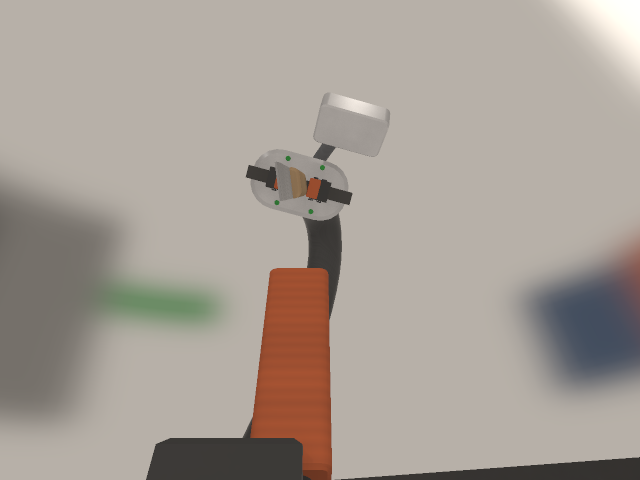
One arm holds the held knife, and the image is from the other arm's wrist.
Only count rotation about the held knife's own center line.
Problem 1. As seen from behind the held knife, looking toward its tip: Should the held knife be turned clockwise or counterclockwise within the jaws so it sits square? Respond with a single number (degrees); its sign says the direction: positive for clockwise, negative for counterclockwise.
-22

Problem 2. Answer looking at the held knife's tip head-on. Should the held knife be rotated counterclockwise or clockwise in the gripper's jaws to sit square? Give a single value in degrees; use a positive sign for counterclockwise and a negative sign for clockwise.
-22

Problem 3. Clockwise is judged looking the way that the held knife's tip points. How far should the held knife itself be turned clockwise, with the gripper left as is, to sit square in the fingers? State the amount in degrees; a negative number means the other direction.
-22
